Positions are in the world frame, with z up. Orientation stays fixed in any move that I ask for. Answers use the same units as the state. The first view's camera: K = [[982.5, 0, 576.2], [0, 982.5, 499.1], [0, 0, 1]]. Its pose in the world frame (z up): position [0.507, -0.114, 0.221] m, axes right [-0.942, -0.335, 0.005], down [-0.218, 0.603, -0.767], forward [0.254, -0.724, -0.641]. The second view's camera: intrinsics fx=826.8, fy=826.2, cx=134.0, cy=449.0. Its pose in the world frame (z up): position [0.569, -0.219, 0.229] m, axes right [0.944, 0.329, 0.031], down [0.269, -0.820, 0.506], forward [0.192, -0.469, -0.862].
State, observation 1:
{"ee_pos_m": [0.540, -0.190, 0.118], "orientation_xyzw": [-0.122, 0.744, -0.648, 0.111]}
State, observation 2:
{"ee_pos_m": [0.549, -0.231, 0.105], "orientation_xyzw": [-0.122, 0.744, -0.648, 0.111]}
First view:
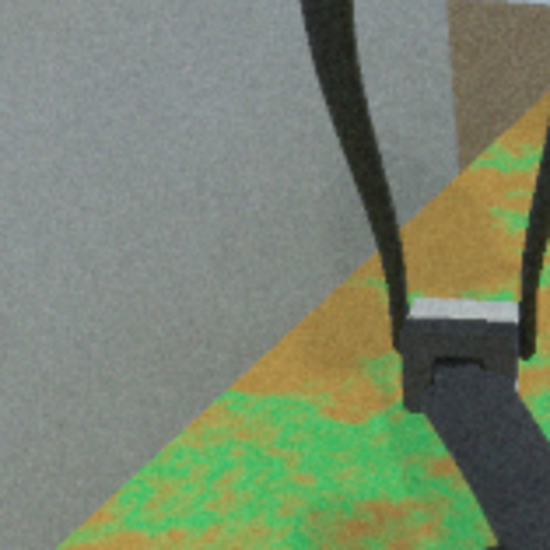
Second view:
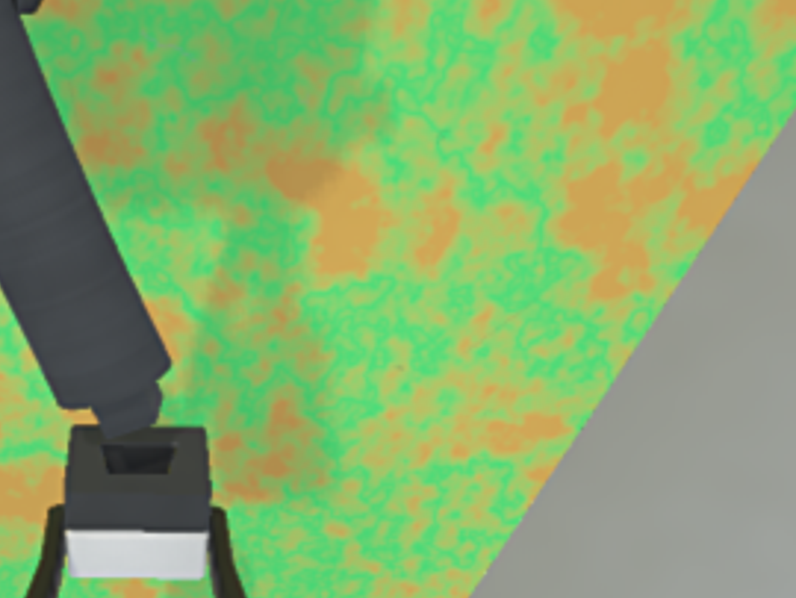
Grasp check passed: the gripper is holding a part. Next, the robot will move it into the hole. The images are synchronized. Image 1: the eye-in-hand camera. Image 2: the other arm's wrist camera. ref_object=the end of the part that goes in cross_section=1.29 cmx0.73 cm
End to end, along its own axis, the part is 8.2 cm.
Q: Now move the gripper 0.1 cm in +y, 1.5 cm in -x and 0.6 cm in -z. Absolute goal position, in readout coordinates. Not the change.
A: [0.534, -0.230, 0.099]
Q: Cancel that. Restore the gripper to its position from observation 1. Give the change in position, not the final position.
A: [-0.009, 0.041, 0.013]
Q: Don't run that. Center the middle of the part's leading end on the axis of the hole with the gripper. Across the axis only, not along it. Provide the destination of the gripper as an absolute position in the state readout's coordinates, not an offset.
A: [0.550, -0.230, 0.101]
